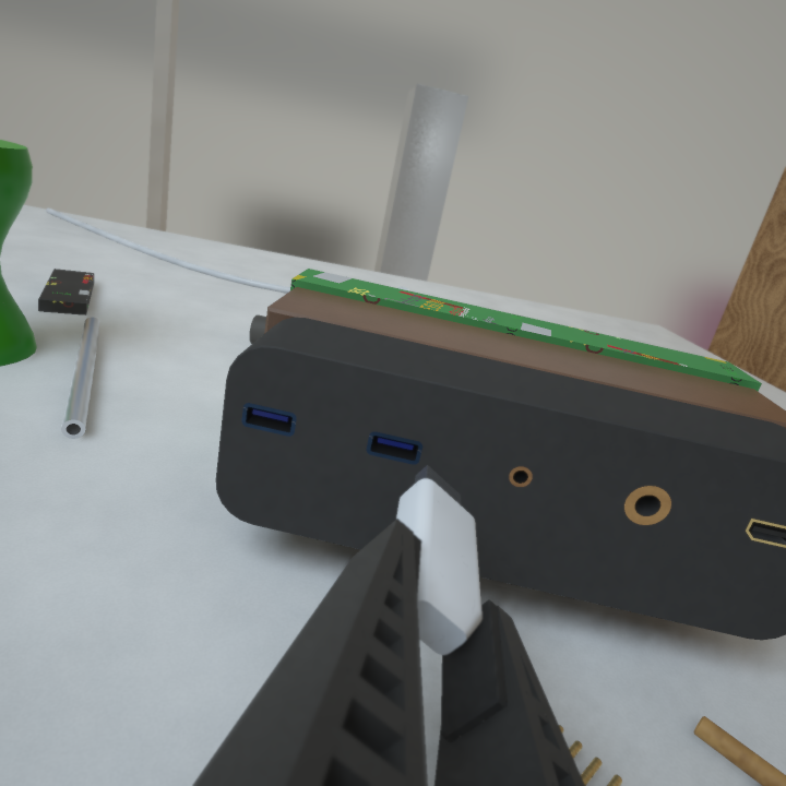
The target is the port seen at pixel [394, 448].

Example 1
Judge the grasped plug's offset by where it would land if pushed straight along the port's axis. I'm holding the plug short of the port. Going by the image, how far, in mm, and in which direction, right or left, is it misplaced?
12.4 mm, right

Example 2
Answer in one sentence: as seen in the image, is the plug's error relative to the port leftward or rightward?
Its error is rightward.

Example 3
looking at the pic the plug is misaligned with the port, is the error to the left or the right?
to the right

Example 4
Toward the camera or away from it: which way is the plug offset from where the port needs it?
Away

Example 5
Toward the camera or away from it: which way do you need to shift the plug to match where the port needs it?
Toward

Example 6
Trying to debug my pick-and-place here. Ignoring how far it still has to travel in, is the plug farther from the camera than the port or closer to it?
Farther

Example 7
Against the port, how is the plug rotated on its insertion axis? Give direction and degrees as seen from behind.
Clockwise 32°
